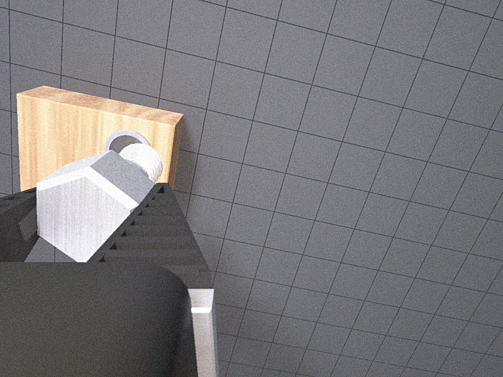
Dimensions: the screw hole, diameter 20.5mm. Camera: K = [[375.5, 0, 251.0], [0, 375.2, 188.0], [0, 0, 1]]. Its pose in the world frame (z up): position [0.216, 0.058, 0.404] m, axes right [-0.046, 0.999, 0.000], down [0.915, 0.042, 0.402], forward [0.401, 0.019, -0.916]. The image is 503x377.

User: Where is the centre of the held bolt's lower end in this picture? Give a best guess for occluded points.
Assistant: [141, 163]
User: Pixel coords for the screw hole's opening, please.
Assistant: [127, 153]
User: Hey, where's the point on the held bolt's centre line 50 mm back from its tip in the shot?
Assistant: [92, 214]
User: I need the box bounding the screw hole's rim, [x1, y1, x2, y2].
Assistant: [108, 135, 146, 170]
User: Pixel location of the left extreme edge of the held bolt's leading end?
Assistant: [121, 163]
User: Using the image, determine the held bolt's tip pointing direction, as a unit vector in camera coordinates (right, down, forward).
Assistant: [0.05, -0.39, 0.92]
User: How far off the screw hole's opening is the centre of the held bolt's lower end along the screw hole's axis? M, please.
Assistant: 0.038 m
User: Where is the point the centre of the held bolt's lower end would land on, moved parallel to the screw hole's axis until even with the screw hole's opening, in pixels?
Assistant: [160, 139]
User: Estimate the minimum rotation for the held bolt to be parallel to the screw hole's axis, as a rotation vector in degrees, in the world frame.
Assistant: [-3, 1, 0]
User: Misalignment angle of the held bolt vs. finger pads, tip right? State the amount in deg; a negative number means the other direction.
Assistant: +2.8
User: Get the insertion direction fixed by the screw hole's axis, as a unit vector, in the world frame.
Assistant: [0.00, 0.00, -1.00]
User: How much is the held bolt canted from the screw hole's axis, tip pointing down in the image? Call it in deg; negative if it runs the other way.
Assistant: +1.0
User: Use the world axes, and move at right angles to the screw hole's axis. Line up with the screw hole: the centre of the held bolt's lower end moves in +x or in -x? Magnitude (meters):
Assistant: +x, 0.008 m
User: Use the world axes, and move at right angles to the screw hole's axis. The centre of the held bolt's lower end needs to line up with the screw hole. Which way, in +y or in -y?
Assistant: -y
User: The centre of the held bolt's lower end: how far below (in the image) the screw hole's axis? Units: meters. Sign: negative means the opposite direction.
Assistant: -0.008
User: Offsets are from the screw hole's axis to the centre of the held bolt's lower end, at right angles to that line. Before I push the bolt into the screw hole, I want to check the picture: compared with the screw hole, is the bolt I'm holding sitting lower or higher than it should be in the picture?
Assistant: higher
